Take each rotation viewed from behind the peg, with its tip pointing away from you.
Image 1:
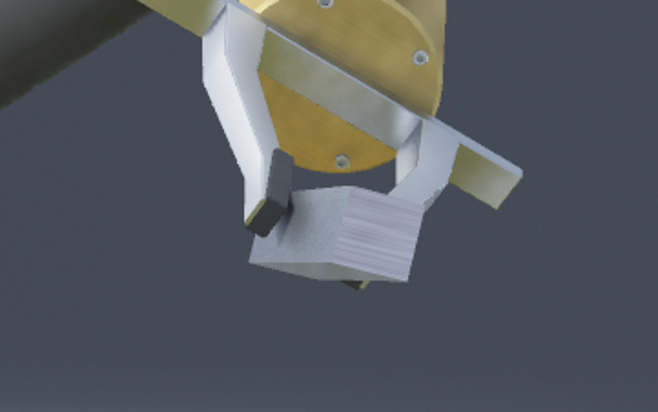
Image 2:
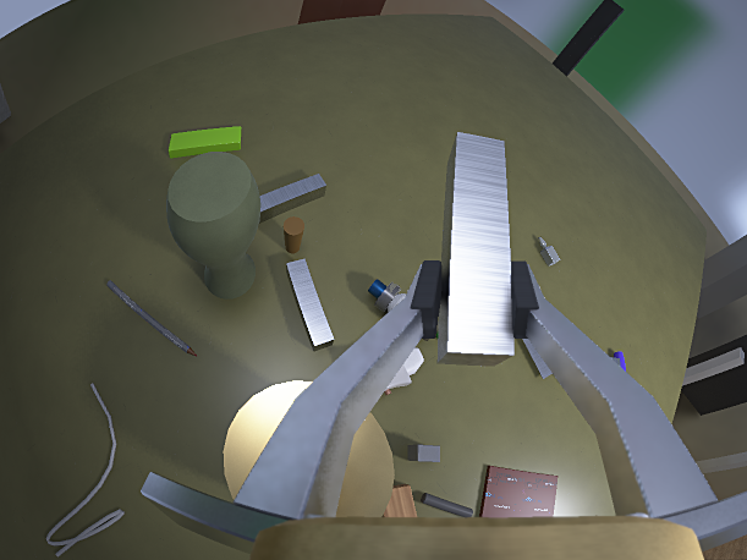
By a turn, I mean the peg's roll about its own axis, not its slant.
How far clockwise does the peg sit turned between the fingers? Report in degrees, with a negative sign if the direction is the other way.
15
